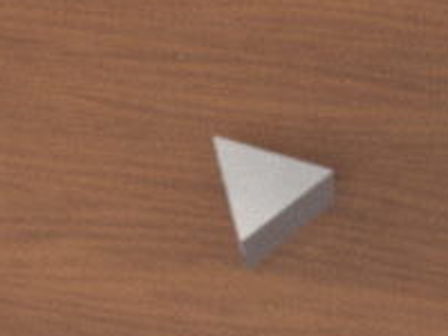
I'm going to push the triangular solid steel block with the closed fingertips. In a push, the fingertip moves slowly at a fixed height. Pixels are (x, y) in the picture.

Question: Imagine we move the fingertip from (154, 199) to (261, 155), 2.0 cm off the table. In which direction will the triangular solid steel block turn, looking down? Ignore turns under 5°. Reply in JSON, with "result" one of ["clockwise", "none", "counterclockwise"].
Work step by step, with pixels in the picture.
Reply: In the picture, it goes mostly right.
The center of mass is at (264, 197). Projected to the push's height, it's at (263, 190).
The push's line passes above the center of mass.
Pushing right, above the center of mass, turns it clockwise.
Answer: {"result": "clockwise"}
